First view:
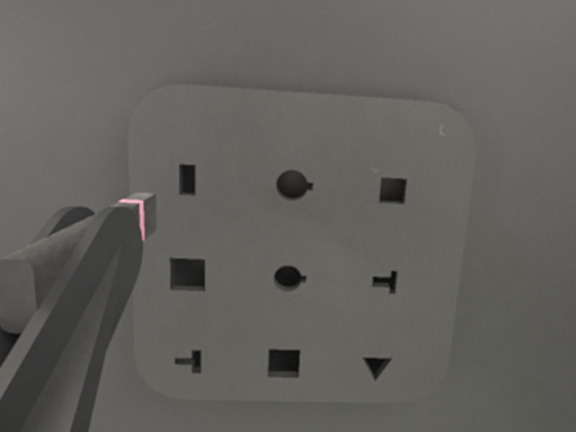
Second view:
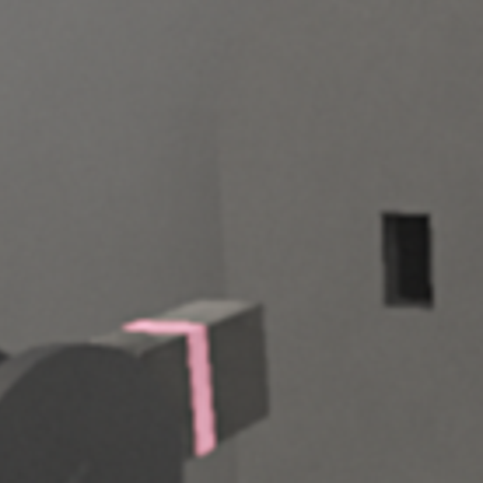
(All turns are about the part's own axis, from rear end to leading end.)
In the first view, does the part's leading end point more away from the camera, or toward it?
away

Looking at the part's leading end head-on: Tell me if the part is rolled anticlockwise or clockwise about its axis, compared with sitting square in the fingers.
anticlockwise
